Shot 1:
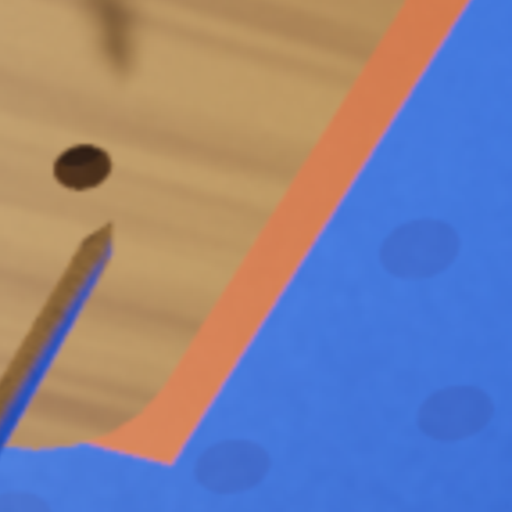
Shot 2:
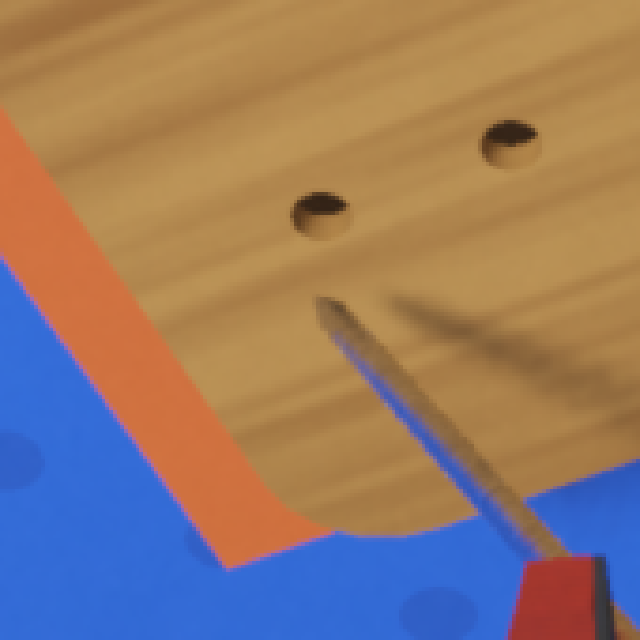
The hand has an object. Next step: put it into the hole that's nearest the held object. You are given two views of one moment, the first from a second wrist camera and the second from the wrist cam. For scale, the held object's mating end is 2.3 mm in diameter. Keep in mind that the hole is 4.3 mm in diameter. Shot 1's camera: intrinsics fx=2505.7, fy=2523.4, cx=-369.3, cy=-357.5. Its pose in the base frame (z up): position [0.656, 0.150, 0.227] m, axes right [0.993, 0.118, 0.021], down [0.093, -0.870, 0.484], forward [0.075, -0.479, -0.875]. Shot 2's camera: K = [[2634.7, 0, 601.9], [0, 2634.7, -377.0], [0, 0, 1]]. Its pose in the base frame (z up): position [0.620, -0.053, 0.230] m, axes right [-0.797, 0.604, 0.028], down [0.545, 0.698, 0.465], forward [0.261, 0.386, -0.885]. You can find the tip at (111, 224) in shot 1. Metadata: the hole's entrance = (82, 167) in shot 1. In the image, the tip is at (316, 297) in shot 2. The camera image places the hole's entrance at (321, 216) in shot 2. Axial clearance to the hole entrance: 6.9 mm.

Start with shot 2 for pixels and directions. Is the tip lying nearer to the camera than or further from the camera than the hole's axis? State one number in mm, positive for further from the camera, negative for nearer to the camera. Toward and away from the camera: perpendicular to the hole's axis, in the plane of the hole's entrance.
+1.1
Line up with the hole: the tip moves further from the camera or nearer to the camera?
Nearer
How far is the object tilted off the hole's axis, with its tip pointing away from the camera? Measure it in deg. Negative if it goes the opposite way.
+20
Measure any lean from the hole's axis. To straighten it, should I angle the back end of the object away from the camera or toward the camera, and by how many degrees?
Away from the camera, 20 degrees
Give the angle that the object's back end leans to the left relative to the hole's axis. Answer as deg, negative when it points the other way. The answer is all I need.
-22
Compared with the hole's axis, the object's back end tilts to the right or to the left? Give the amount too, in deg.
Right, 22°
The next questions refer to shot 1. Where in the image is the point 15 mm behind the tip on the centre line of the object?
(39, 347)
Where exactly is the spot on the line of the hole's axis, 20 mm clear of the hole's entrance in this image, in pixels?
(137, 372)
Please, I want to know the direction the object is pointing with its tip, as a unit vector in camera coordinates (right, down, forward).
[0.47, -0.34, 0.82]
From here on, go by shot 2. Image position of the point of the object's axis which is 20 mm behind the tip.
(430, 426)
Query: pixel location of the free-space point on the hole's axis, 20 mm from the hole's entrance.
(300, 430)
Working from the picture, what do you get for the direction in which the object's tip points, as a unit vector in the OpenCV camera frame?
[-0.44, -0.16, 0.88]
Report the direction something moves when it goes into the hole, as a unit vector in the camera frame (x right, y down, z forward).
[-0.03, -0.47, 0.88]
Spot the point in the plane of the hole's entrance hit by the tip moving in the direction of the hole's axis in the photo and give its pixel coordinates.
(322, 228)
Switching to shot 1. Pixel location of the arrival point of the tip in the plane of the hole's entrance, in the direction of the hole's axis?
(93, 158)
